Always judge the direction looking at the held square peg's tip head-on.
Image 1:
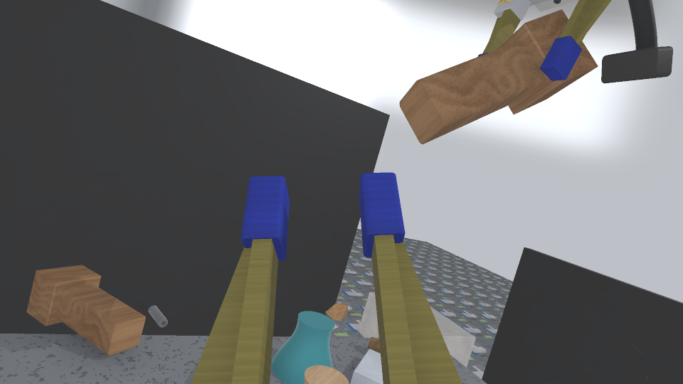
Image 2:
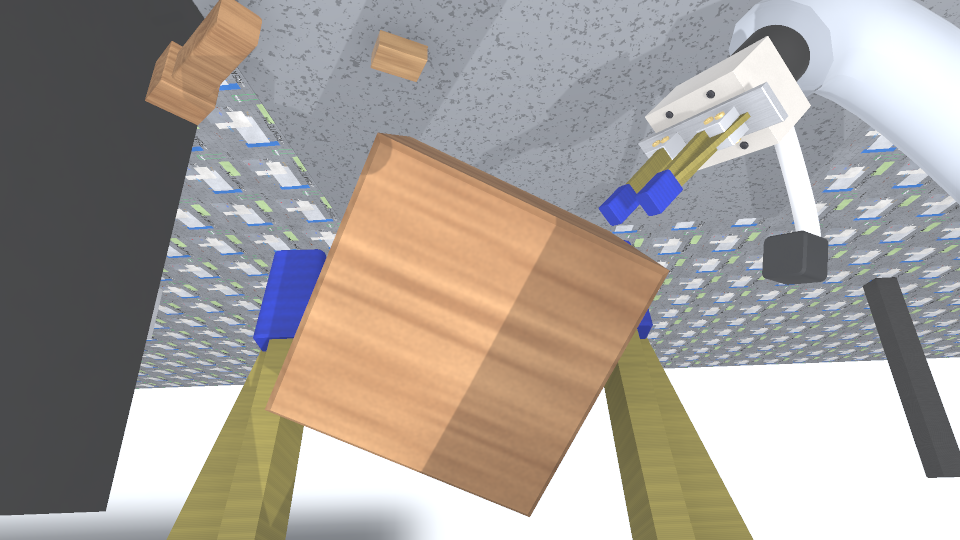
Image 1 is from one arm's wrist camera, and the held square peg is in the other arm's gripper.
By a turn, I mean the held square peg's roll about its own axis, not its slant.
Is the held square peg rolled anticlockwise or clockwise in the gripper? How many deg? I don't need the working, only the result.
26° anticlockwise

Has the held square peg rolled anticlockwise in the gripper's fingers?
Yes

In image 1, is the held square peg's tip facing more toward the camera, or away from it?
Toward
